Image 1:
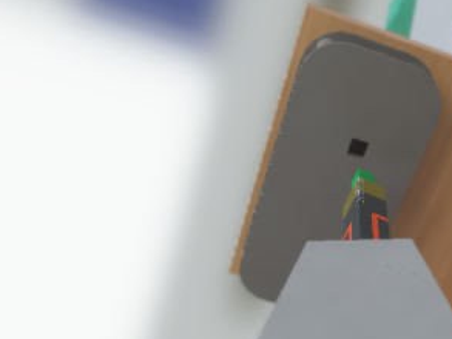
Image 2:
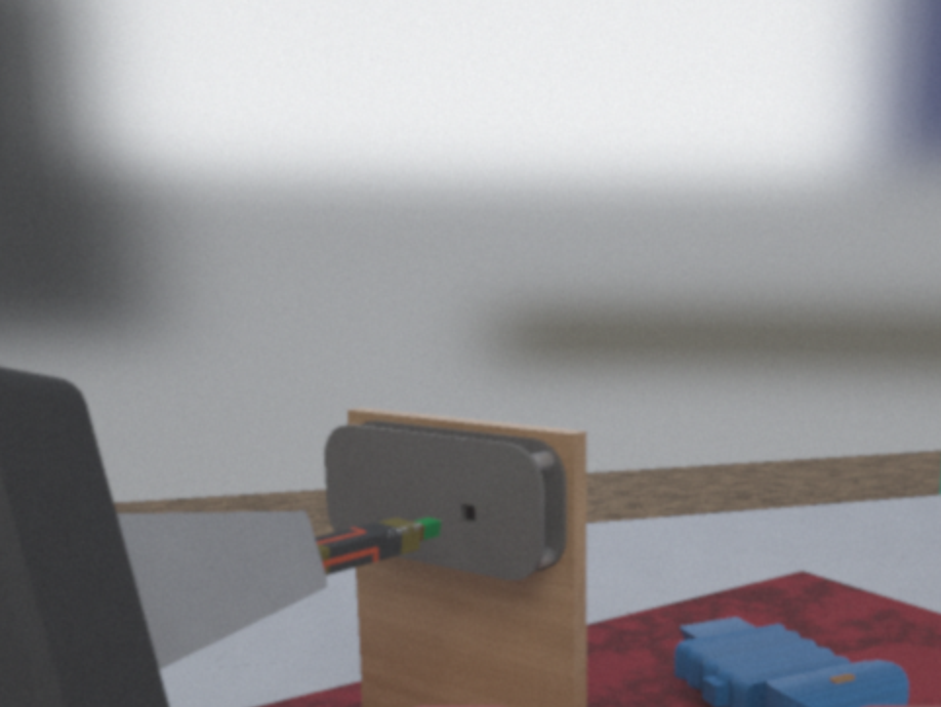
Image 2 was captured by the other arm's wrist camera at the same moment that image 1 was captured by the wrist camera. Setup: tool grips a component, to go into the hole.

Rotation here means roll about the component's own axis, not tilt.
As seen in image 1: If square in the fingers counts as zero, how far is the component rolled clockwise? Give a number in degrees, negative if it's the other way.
26.2
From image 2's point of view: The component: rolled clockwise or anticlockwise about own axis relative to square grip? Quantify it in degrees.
clockwise, 26.2°
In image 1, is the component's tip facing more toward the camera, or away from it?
away
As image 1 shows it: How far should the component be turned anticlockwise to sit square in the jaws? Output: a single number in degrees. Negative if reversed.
26.2
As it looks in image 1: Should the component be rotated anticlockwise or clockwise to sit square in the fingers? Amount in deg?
anticlockwise, 26.2°
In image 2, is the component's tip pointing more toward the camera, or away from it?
away
